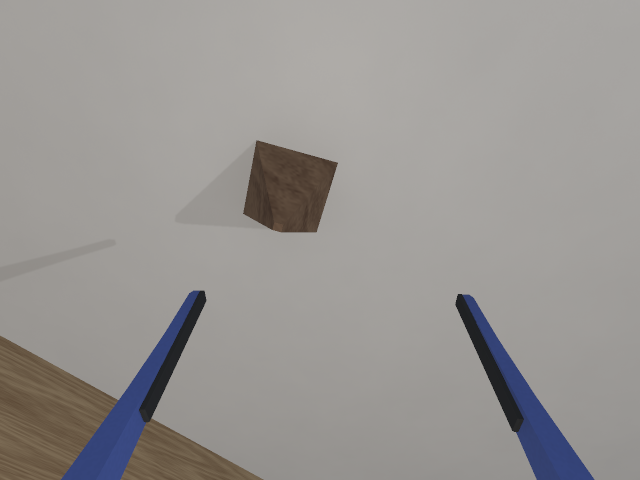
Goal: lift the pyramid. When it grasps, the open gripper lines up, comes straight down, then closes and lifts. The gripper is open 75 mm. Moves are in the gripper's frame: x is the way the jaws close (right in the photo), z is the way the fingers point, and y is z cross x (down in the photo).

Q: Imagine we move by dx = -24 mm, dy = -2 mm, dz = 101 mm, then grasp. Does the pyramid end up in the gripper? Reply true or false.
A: false
